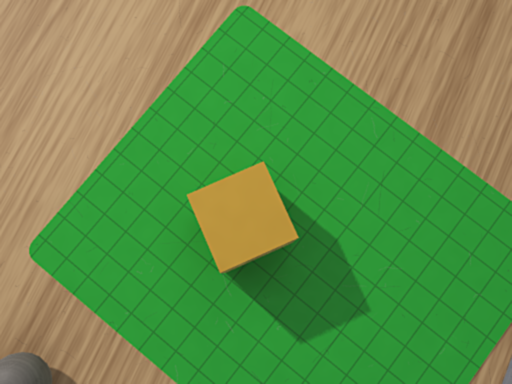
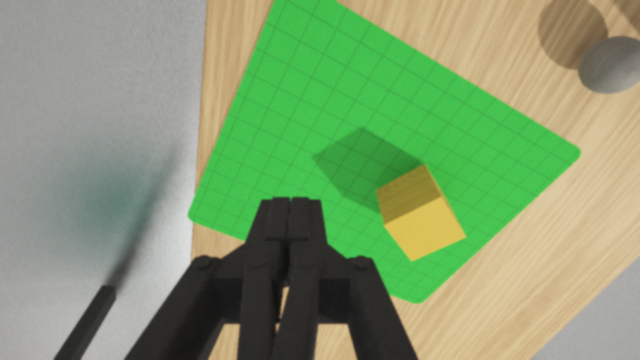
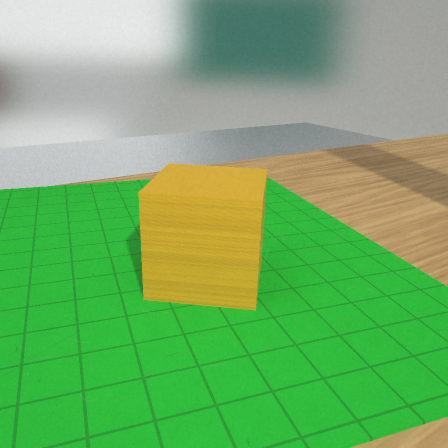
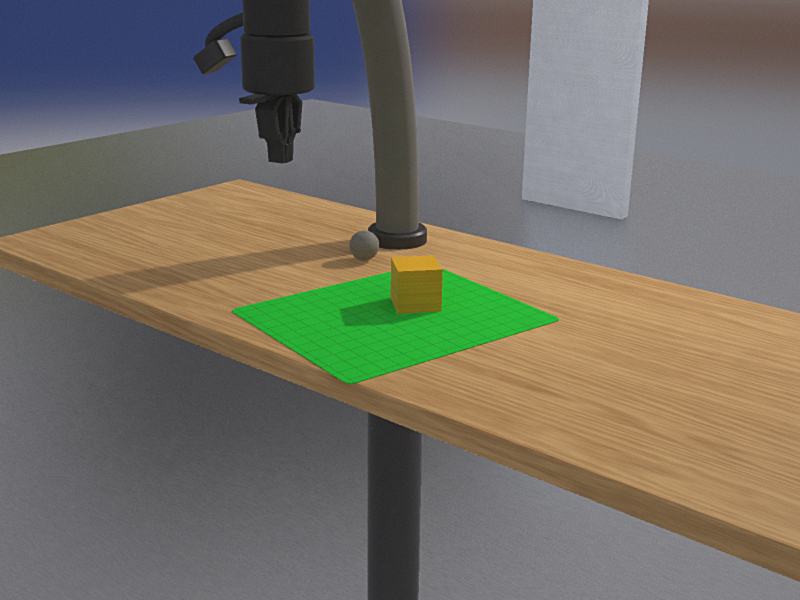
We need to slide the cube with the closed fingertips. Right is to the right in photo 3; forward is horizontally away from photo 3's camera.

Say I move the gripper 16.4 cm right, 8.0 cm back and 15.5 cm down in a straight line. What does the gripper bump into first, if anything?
Nothing
